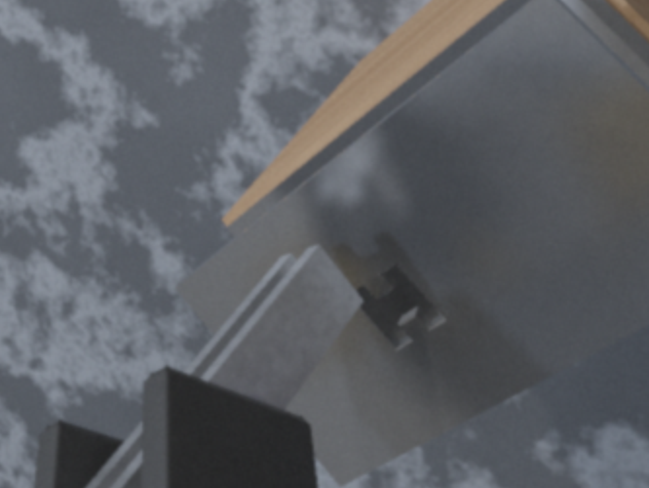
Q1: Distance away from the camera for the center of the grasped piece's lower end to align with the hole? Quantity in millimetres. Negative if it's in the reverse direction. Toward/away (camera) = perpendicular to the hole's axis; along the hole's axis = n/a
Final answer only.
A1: 4
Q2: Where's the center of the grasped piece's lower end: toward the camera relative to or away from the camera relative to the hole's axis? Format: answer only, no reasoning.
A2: Toward
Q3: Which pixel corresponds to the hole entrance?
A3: (395, 307)
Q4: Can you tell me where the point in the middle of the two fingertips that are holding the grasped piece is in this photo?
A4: (174, 420)
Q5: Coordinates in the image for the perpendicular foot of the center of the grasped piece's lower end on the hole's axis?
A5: (377, 349)
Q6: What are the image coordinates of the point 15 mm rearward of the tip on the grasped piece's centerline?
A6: (246, 372)
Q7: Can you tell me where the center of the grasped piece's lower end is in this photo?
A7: (320, 277)
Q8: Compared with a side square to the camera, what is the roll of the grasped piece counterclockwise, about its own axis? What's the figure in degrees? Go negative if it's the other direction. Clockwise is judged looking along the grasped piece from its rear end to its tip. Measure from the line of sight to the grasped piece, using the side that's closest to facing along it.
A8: -20
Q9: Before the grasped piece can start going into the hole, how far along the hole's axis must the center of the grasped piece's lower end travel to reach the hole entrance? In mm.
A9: 9 mm
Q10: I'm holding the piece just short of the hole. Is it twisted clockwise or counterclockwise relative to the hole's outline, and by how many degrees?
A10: Clockwise, 6 degrees.
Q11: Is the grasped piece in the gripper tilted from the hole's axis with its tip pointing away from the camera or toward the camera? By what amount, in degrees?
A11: Toward, 20 degrees
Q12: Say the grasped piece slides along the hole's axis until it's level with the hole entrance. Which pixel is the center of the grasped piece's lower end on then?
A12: (342, 241)
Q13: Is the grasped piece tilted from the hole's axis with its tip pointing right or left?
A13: Right
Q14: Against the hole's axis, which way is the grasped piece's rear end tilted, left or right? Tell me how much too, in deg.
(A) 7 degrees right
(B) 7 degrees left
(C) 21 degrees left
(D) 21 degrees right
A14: B
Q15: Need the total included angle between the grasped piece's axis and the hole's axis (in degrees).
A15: 22 degrees
